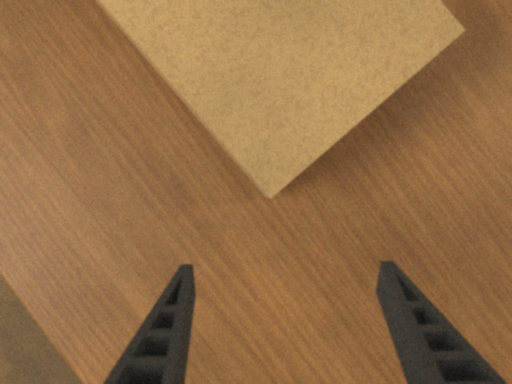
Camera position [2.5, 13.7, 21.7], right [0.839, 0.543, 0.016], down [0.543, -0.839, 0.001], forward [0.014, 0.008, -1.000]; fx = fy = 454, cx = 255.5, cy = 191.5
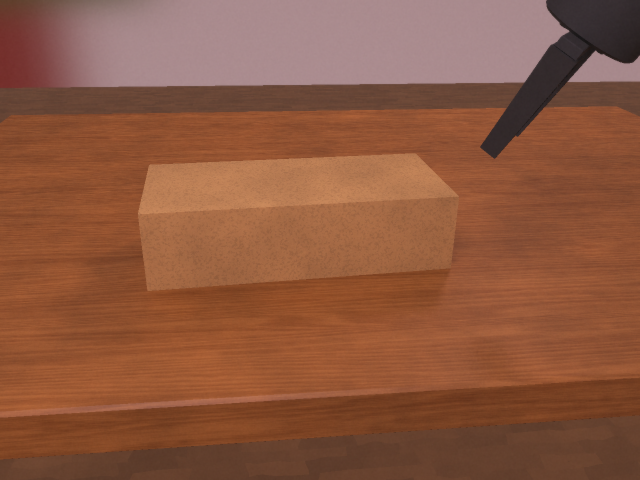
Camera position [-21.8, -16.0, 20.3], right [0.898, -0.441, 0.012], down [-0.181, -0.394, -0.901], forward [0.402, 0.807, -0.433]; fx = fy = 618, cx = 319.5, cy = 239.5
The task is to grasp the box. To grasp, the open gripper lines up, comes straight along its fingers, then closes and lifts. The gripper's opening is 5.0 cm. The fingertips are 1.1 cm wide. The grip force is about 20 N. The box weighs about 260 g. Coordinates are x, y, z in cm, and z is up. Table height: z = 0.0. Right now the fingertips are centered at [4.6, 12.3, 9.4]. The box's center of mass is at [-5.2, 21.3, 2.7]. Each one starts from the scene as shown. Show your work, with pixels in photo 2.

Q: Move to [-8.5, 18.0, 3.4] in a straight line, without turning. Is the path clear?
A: Path of the gripper's tip: [500, 141] to [270, 231]
Height above the table: 9.4 cm to 3.4 cm
After 9.8 cm, a finger hits the box at [376, 191].
Answer: No.

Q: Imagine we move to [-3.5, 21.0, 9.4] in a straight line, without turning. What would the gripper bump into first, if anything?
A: Path of the gripper's tip: [500, 141] to [320, 121]
Height above the table: 9.4 cm to 9.4 cm
Nothing is in the way.
Answer: Nothing
